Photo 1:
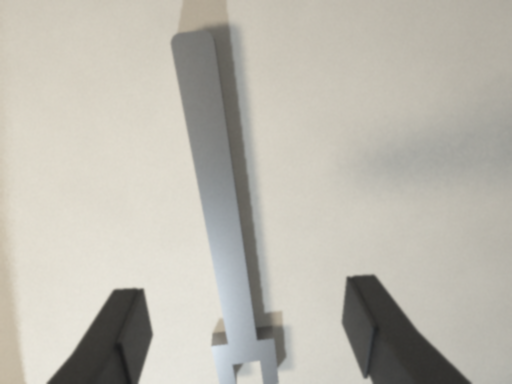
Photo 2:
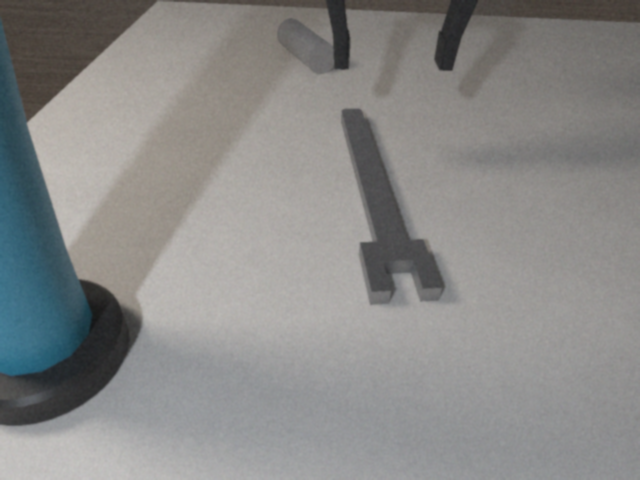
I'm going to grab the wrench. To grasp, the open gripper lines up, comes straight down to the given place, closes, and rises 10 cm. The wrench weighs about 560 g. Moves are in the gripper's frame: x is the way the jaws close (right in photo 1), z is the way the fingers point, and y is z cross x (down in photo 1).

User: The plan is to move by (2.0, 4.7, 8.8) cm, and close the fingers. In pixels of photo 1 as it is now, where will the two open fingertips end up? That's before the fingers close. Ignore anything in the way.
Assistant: (225, 267) and (326, 261)

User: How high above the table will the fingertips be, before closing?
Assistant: 0.6 cm

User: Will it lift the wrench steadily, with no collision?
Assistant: No.

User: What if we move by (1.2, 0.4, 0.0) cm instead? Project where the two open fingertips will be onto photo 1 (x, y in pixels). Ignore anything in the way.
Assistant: (186, 318) and (376, 307)

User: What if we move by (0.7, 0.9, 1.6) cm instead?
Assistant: (179, 299) and (345, 290)

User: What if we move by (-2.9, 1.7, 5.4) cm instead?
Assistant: (124, 263) and (254, 256)

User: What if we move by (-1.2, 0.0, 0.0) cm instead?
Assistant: (112, 313) and (308, 302)

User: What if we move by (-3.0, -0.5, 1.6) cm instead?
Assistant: (77, 275) and (255, 265)

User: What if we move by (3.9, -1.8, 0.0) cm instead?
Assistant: (262, 260) and (464, 249)

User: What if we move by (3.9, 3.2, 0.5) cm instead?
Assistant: (262, 358) and (426, 347)
